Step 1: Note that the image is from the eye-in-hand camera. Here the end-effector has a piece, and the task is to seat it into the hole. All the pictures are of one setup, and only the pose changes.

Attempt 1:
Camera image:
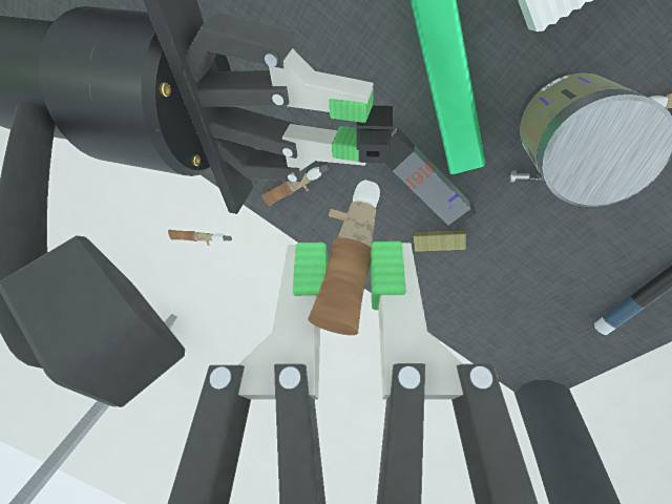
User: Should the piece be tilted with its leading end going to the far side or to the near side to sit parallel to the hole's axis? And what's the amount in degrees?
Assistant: Near side, 11.5°
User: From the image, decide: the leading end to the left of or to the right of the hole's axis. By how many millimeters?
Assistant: 0.0 mm
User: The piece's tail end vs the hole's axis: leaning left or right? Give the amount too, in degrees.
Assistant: Left, 5.8°
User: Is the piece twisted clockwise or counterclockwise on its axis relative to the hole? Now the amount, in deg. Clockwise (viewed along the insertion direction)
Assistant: Clockwise, 12.4°
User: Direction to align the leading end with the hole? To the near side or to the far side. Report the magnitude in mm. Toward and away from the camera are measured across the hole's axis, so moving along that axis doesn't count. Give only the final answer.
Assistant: Far side, 2.2 mm
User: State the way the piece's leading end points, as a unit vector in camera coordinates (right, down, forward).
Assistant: [0.19, -0.66, 0.72]

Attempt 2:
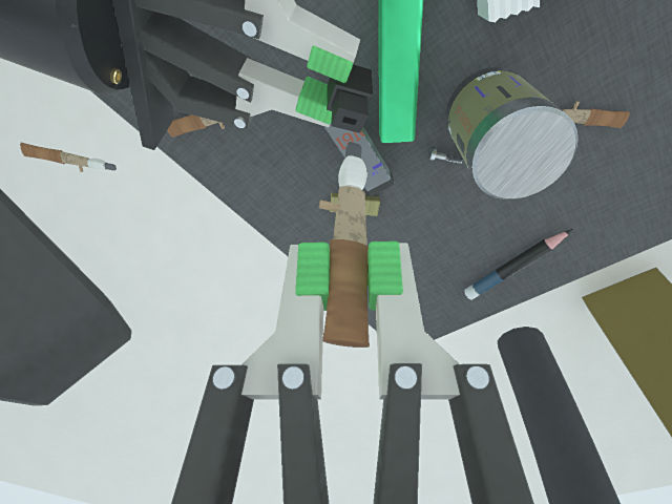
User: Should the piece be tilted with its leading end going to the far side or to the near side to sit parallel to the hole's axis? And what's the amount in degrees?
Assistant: Near side, 1.4°
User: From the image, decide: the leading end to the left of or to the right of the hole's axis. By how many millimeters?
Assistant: Right, 1.2 mm
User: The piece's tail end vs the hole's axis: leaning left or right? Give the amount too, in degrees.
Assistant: Left, 2.5°
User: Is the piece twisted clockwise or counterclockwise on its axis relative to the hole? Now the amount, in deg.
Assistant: Clockwise, 0.1°
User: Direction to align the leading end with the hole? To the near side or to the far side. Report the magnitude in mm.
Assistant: Far side, 2.9 mm
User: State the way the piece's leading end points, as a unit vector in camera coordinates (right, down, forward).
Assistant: [0.04, -0.87, 0.49]

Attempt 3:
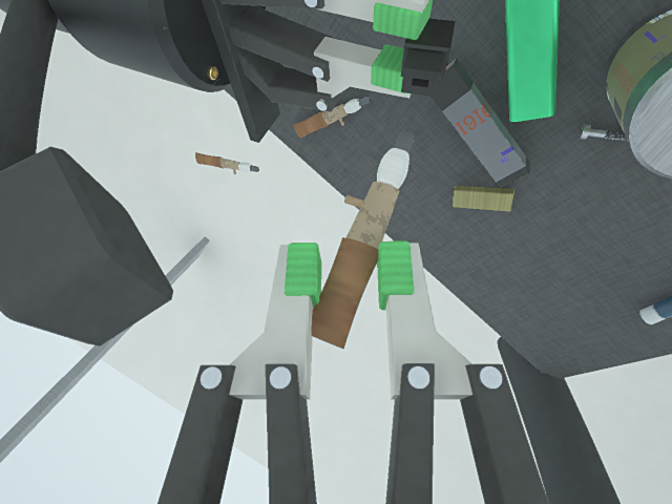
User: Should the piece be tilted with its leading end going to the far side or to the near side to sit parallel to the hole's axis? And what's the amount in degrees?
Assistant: Far side, 9.5°
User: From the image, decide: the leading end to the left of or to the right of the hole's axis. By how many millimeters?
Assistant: Left, 0.3 mm
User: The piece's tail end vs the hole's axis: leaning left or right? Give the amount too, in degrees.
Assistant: Left, 8.9°
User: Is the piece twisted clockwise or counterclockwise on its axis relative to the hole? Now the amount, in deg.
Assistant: 0.0°
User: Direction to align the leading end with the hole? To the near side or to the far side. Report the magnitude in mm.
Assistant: Near side, 6.5 mm
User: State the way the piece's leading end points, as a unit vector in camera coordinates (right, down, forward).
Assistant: [0.38, -0.89, 0.27]

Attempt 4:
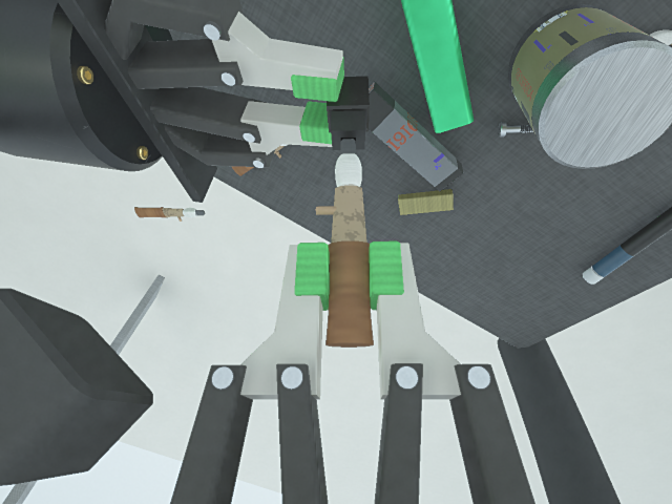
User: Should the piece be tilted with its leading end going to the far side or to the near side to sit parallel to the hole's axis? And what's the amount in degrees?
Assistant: 0.0°
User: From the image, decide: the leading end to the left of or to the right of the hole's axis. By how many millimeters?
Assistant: 0.0 mm
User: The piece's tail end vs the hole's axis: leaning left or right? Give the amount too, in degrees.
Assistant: 0.0°
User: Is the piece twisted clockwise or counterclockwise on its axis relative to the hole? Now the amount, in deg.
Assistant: 0.0°
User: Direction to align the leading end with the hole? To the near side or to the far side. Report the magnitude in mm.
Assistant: 0.0 mm
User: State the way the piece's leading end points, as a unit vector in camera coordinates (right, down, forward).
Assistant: [0.00, -0.89, 0.46]

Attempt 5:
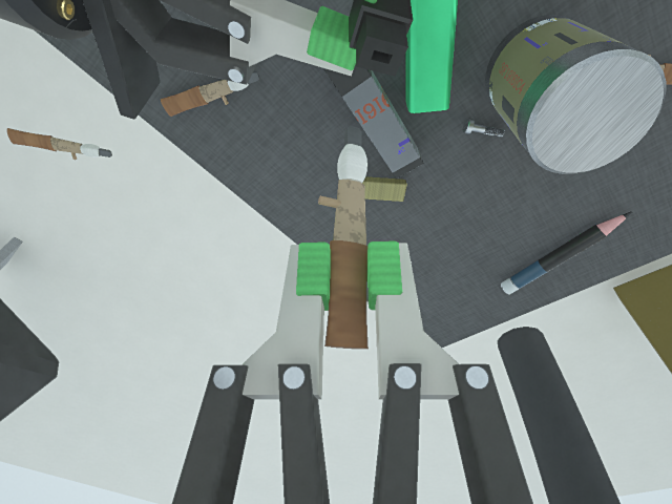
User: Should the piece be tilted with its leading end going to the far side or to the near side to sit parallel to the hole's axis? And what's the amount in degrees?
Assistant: Far side, 8.1°
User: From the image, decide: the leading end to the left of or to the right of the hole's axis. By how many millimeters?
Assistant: Left, 8.6 mm
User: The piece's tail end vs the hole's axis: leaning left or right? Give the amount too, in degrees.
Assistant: Left, 2.6°
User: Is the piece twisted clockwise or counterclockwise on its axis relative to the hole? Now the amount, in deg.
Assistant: Clockwise, 7.5°
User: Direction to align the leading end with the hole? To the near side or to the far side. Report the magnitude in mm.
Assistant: Near side, 22.5 mm
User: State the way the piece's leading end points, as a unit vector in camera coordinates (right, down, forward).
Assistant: [0.04, -0.95, 0.32]
